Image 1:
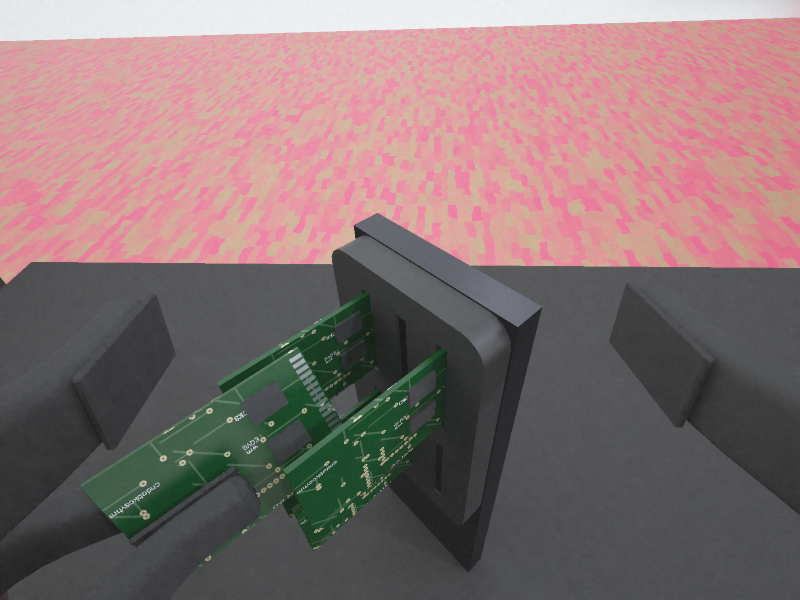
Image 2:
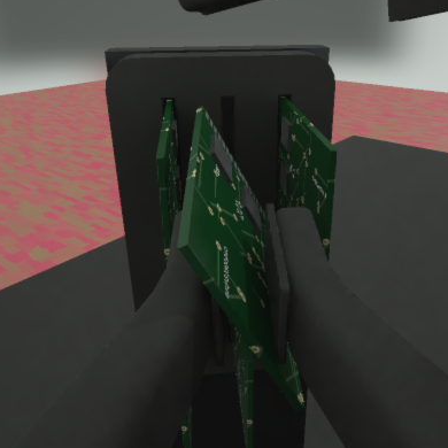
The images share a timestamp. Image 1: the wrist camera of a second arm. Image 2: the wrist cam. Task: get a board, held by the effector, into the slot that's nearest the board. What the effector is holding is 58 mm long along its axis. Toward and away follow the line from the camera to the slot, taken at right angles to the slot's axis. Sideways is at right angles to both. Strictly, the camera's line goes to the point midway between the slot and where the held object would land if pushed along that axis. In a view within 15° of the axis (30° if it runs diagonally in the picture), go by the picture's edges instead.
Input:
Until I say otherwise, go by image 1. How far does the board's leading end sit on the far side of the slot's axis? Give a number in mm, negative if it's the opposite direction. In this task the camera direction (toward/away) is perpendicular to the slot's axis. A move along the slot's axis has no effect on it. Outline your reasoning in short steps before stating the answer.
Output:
Image 1: leading end at (328, 398), slot at (403, 359)
Image 2: leading end at (237, 171), slot at (229, 161)
Let g be the gap along the axis, d the offset away from image 1's camera, and s the offset downward in image 1
s ≈ -4.1 mm
In image 1 it looks 24.5 mm out along the axis: 0.91 g + 0.41 d + 0.01 s = 24.5
In image 2 it looks 1.2 mm across the axis (right is positive): -0.72 d + 0.7 s = 1.2
Solving: g = 29.5 mm, d = -5.7 mm
So: -5.7
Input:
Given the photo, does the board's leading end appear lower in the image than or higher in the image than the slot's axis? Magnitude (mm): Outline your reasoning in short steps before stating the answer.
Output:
Leading end at (328, 398), slot at (403, 359)
Gap along the axis ≈ 29.4 mm
Pushed straight in, it lands at (401, 345)
Its miss has a component of 12.4 px toward the top of the picture
Scale that way ≈ 3.03 px/mm
Offset = 12.4 / 3.03 = 4.1 mm
So: 4.1 mm higher
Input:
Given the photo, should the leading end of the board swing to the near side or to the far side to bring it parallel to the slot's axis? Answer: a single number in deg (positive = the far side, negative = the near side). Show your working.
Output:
If it were straight, the board would be seen about 76° from end-on
It's seen about 83° from end-on
Its rear end leans 83 - 76 = 7° to the far side, so its leading end points to the near side
So: 7
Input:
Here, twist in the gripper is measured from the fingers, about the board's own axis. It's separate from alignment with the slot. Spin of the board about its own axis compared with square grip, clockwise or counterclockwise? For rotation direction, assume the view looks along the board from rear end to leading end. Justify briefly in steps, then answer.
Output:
Across its leading end, its midline runs from (298, 347) to (354, 444)
Square in the fingers, that would run from (311, 360) to (341, 428)
So it's rolled about 27° counterclockwise
So: counterclockwise
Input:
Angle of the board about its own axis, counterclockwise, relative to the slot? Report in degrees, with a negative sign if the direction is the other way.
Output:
27
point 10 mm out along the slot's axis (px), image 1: (380, 376)
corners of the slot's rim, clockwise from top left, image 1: (396, 316), (404, 321), (408, 396), (402, 391)
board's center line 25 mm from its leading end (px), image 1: (251, 452)
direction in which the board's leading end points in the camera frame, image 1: [0.77, -0.51, 0.38]
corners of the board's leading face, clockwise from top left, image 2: (197, 108), (203, 105), (272, 225), (266, 228)
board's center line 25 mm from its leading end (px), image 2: (240, 222)
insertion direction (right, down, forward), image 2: [-0.12, -0.43, 0.90]
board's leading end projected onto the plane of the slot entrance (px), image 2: (228, 139)
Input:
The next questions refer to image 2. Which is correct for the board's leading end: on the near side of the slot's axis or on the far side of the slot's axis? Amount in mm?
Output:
6.9 mm to the near side
